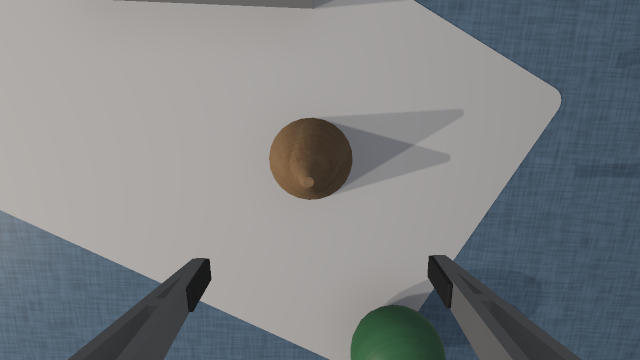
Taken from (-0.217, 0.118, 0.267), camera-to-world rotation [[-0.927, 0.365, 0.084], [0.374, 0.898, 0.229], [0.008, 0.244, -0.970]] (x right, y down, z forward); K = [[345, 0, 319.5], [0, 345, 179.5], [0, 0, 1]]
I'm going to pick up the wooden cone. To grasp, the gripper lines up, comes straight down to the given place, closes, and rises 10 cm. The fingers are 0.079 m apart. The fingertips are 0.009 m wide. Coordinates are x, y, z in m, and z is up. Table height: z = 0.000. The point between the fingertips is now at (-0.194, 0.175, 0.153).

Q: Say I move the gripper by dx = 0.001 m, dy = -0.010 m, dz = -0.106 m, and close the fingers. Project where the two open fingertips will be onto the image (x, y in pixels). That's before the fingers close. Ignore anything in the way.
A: (251, 176) and (372, 175)

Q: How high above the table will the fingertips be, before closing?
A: 0.047 m

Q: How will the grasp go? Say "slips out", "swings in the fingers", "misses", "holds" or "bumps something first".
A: holds

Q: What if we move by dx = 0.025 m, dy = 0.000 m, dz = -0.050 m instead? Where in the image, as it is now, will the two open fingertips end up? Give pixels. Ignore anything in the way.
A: (195, 237) and (351, 235)

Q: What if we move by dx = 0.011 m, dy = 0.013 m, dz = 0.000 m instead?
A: (201, 307) and (411, 304)

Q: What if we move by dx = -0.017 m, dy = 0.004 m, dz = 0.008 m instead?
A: (254, 273) and (486, 270)

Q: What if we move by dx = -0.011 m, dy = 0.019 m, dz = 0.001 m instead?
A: (260, 304) and (473, 301)

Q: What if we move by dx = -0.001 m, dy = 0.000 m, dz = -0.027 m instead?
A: (232, 237) and (411, 234)

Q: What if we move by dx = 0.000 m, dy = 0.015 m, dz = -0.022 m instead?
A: (241, 273) and (422, 270)

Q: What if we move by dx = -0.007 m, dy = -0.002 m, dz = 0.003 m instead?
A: (223, 260) and (446, 256)
